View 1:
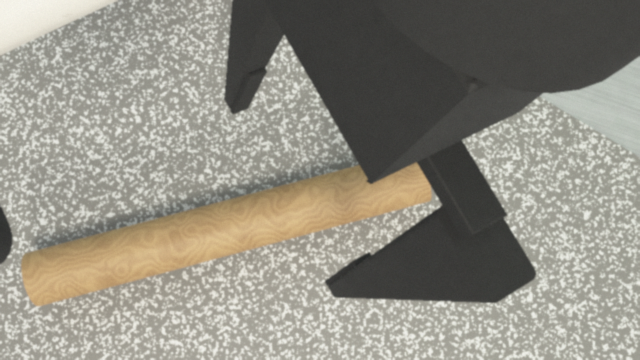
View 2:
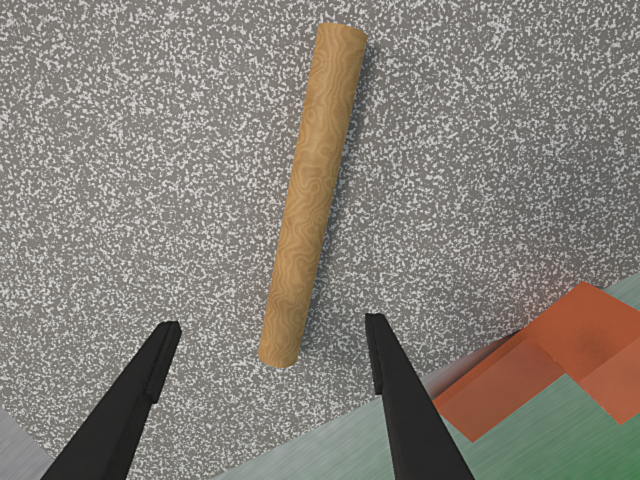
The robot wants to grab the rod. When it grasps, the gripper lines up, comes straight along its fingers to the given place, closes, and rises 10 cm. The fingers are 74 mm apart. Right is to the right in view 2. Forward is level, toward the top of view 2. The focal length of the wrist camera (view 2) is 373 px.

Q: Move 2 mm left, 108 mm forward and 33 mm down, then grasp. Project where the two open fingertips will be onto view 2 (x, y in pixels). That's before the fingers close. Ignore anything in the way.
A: (178, 48) and (359, 41)

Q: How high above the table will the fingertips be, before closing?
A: 65 mm

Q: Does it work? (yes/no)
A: no

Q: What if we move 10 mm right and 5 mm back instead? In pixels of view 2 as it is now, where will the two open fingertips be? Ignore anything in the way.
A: (206, 337) and (388, 330)

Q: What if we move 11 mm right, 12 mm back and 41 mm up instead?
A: (173, 426) and (414, 417)
